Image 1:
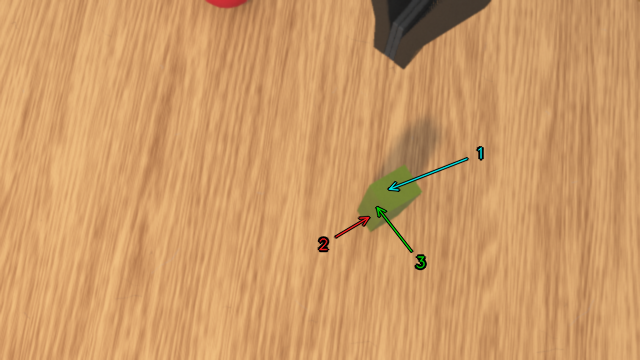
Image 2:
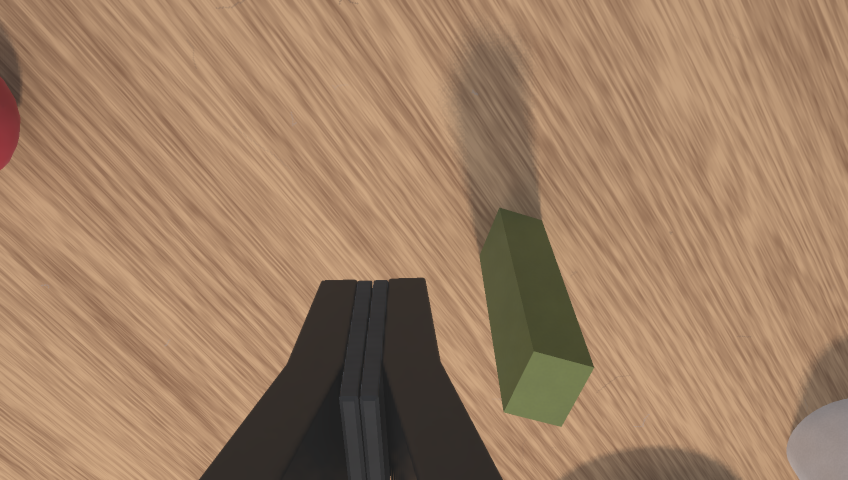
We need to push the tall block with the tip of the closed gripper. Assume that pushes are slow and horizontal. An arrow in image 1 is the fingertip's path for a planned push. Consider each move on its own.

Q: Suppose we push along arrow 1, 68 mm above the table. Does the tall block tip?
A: Yes.

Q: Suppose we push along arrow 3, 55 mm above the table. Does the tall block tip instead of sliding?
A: Yes
